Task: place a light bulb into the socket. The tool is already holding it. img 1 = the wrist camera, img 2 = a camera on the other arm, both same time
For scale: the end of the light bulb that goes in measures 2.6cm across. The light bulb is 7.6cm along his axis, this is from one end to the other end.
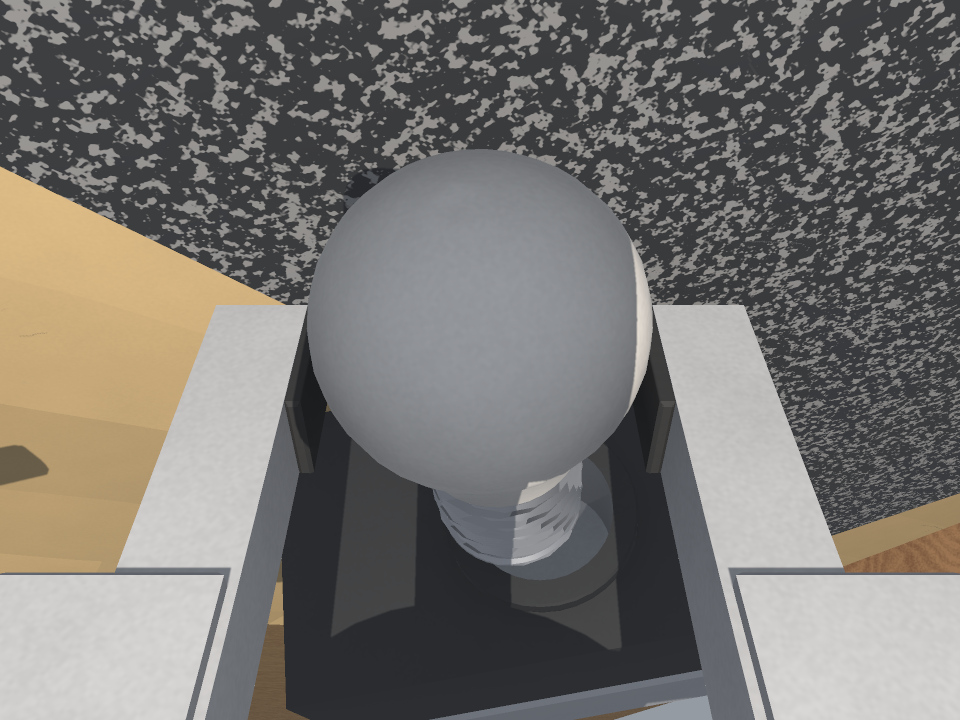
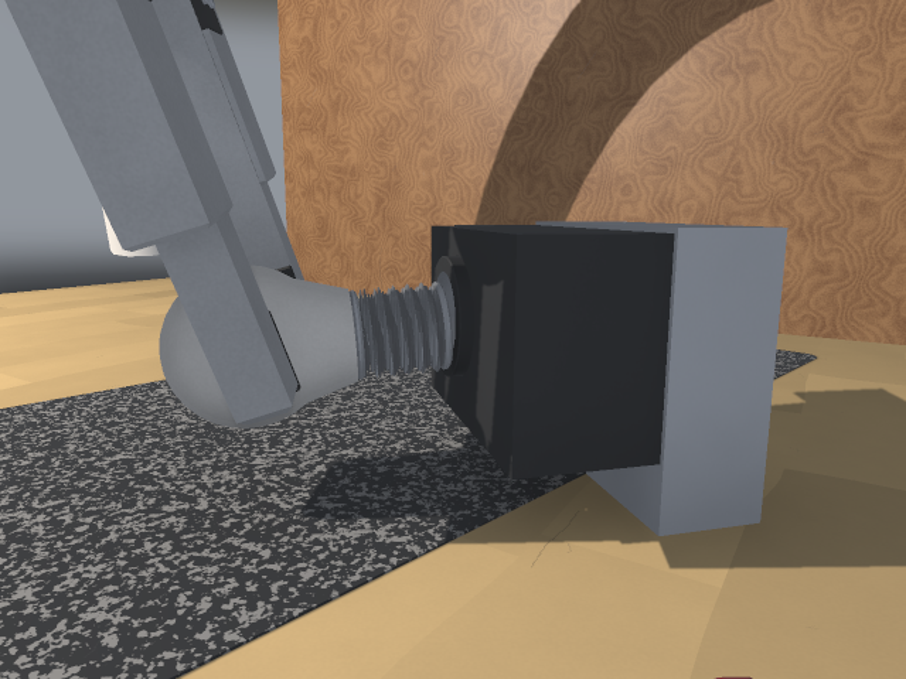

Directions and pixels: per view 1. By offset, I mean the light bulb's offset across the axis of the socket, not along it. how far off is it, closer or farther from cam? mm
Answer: farther, 2 mm

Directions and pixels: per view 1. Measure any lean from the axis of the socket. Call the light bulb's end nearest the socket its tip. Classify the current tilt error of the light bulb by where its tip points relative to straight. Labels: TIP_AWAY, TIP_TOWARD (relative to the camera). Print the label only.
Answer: TIP_TOWARD

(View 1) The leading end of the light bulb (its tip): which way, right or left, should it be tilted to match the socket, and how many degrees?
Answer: Right, 2°

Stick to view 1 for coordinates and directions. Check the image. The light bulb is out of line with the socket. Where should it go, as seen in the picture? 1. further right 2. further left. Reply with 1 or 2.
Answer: 1
